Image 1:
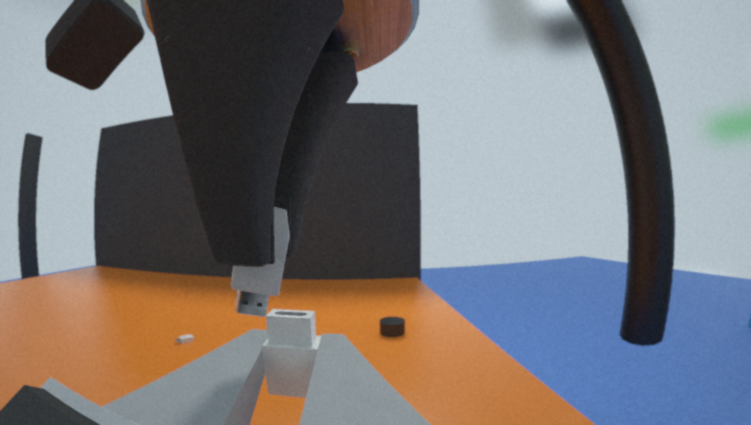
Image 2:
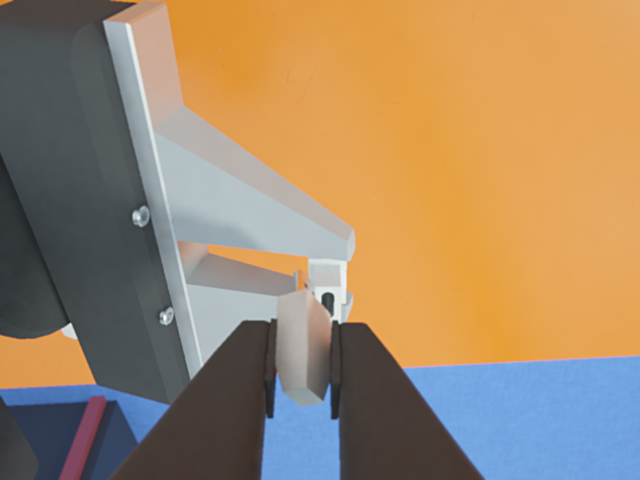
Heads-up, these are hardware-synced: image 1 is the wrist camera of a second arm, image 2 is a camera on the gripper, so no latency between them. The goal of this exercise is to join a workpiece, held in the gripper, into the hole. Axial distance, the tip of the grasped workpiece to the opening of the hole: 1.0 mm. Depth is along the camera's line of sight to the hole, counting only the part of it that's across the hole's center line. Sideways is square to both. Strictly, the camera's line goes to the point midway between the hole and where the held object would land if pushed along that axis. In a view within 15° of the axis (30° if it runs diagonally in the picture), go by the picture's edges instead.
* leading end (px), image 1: [250, 313]
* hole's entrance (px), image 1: [290, 313]
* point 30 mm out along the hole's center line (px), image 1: [287, 200]
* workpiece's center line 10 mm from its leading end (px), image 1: [255, 277]
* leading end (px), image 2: [304, 279]
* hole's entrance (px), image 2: [327, 305]
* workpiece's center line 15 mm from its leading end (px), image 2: [304, 337]
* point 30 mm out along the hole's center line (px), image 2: [330, 413]
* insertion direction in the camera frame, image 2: [0.00, -0.62, 0.79]
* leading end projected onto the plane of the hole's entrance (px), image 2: [304, 276]
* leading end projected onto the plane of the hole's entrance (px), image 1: [251, 317]
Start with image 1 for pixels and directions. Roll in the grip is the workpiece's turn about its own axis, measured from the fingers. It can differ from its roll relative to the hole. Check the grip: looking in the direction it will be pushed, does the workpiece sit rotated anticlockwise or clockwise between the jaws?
It sits rotated anticlockwise between the jaws.
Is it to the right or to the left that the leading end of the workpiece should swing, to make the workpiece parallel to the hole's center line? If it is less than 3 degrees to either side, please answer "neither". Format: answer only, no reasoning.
right
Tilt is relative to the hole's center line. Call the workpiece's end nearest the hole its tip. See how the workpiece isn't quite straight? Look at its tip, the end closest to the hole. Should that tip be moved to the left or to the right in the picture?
Right
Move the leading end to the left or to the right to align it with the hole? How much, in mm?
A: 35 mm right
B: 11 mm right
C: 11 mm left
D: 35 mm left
B
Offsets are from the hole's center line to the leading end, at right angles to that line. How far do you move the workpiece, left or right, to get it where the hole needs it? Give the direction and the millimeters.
11 mm right
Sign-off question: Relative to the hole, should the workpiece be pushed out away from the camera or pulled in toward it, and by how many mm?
Out away from the camera, 2 mm
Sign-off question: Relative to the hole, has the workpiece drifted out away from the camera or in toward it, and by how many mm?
In toward the camera, 2 mm
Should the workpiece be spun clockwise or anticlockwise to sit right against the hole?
clockwise
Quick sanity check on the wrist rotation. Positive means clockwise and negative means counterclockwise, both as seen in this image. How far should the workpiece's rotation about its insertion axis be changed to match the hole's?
25.0°
